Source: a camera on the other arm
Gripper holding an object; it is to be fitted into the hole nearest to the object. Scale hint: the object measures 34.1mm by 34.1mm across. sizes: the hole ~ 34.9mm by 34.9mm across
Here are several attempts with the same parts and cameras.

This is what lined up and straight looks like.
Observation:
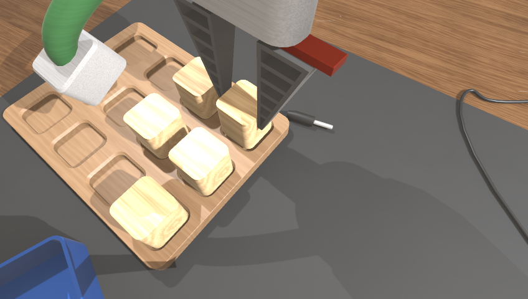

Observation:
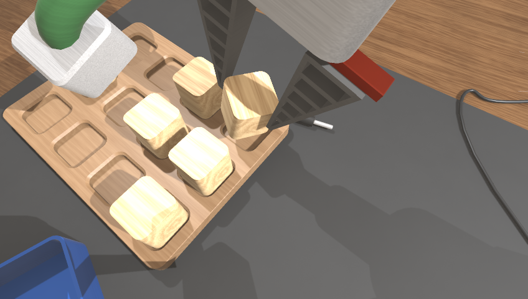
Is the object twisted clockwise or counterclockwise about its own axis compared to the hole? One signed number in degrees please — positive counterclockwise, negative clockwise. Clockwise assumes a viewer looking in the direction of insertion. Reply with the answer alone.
-31.6
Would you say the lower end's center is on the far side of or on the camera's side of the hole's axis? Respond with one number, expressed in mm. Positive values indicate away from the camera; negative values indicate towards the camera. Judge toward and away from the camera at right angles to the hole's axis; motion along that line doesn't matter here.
-2.1
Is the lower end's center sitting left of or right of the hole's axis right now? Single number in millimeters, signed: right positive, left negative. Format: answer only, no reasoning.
-0.9
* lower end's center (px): [244, 117]
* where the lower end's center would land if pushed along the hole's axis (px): [246, 129]
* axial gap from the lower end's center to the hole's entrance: 19.1 mm

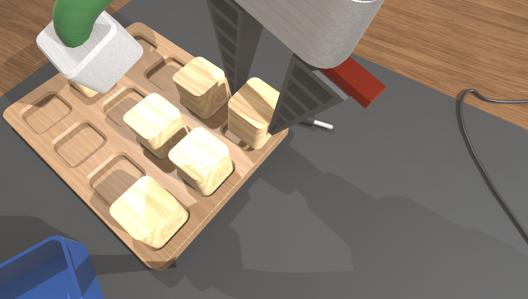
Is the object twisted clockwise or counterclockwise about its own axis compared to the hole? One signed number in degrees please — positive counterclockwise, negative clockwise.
+2.5
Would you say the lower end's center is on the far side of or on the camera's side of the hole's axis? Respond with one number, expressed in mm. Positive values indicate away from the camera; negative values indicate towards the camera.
-5.0
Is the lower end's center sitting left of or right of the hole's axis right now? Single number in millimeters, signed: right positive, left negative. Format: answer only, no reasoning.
+6.1
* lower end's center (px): [253, 125]
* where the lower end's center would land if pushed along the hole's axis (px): [254, 131]
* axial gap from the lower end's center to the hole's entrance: 10.0 mm

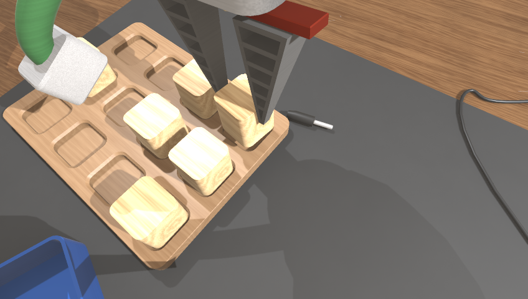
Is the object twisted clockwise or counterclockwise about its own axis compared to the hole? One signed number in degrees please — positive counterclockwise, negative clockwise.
-6.5
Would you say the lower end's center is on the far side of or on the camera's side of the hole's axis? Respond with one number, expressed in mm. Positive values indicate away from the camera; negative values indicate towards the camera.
-5.1
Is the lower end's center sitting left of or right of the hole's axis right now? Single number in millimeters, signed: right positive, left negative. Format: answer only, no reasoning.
+1.3
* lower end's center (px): [248, 125]
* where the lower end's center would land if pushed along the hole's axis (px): [249, 132]
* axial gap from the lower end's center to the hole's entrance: 11.4 mm

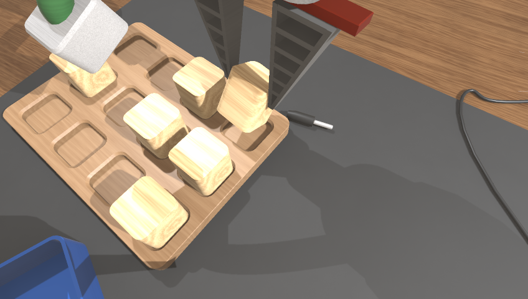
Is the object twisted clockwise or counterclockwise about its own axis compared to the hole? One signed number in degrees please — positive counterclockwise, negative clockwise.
0.0
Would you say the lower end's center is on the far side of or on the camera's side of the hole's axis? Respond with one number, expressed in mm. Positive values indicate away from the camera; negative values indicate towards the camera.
-0.8
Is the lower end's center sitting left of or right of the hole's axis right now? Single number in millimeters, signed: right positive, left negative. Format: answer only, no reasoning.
-2.5
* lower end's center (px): [242, 115]
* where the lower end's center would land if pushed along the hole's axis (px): [244, 128]
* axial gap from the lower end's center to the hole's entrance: 21.0 mm
